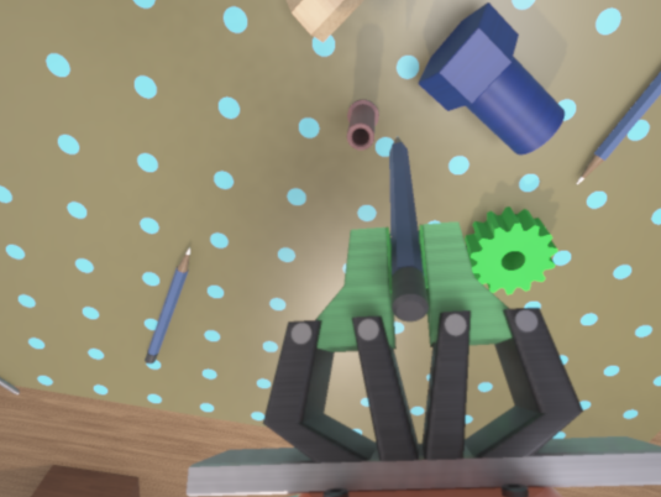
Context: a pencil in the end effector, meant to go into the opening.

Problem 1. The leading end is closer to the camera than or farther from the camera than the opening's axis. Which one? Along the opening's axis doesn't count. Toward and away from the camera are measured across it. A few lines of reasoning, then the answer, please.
Leading end at [397, 136], opening at [360, 137]
Gap along the axis ≈ 2.6 mm
Pushed straight in, it lands at [397, 134]
Its miss has a component of 2.5 px closer to the camera
Scale that way ≈ 2.13 px/mm
Offset = 2.5 / 2.13 = 1.2 mm
Final answer: Closer
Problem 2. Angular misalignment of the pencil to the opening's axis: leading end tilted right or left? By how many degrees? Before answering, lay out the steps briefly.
Leading end at [397, 136]
50 mm back along its center line: [400, 181]
If it were straight, that would be at [402, 181]
The difference has a component of 1.9 px left
At about 2.86 px/mm, that's 1.9 / 2.86 = 0.7 mm
Its rear end leans asin(0.7 / 50) = 1° that way, so its leading end points right
Final answer: 1° right
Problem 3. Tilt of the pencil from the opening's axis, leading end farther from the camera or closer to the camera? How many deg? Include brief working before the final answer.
Leading end at [397, 136]
50 mm back along its center line: [400, 181]
If it were straight, that would be at [402, 181]
The difference has a component of 0.2 px closer to the camera
At about 2.63 px/mm, that's 0.2 / 2.63 = 0.1 mm
Its rear end leans asin(0.1 / 50) = 0° that way
Final answer: 0°
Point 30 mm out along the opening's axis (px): [357, 161]
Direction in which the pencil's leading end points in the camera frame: [0.03, -0.51, 0.86]
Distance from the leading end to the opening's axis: 16.8 mm
